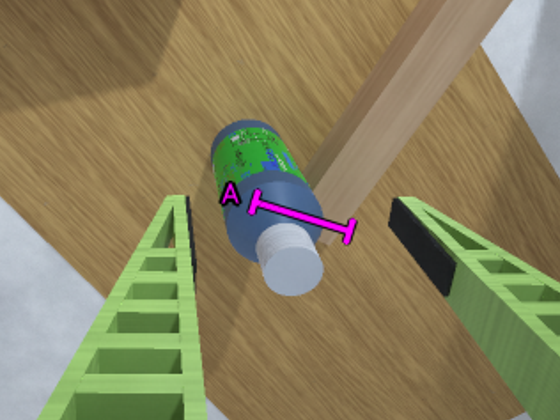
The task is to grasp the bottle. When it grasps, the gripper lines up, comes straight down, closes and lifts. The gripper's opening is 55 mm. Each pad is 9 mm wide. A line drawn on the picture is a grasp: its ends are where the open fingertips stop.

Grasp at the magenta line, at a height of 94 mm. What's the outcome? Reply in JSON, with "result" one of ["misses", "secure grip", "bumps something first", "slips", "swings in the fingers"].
{"result": "bumps something first"}
